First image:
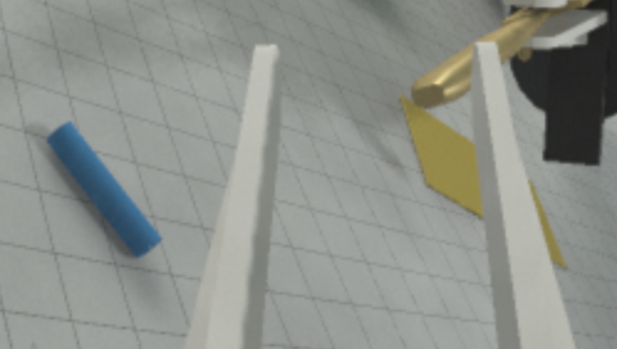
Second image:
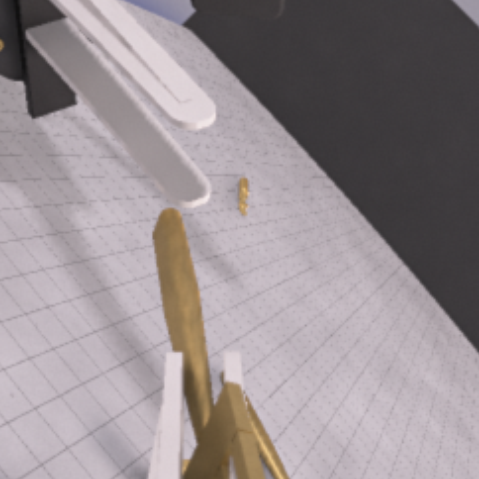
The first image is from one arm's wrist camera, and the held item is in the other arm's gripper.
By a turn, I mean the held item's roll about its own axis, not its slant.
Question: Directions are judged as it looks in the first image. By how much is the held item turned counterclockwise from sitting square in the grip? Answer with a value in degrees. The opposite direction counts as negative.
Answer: 21
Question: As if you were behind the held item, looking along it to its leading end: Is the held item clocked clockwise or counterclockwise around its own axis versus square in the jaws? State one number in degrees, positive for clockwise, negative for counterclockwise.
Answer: 21
